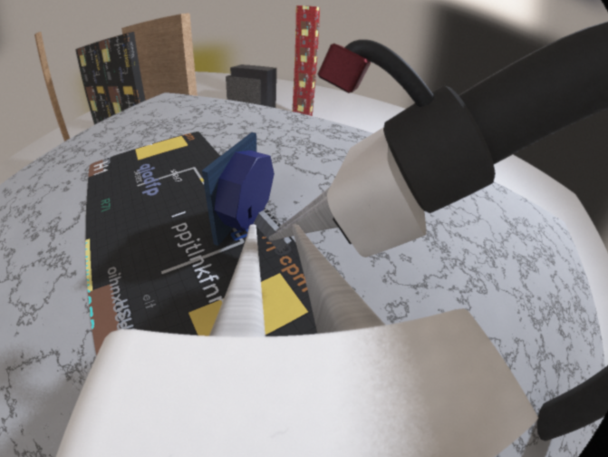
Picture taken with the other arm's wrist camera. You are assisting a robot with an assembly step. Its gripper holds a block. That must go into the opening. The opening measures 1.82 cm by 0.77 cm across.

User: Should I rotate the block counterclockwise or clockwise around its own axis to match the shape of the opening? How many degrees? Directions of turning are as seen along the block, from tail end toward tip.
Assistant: Can't tell exactly from this view: somewhere between 4 degrees clockwise and 25 degrees counterclockwise. A closer look or another angle would help.
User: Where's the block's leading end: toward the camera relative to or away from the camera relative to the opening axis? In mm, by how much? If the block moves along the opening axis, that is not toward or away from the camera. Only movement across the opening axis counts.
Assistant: Can't tell exactly from this view: somewhere between 8.0 mm toward and 4.0 mm away. I'd look again from closer, or from another side.
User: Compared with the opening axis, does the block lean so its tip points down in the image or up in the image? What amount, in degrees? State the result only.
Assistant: 26 degrees up
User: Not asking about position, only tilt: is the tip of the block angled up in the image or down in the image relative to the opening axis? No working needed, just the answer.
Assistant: up
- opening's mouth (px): (249, 213)
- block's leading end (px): (258, 216)
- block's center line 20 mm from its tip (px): (270, 230)
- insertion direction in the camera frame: [-0.87, -0.32, 0.38]
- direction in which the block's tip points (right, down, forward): [-0.63, -0.69, 0.34]
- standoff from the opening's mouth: 10.1 mm
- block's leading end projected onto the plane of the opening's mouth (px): (249, 213)
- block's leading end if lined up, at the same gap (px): (258, 216)
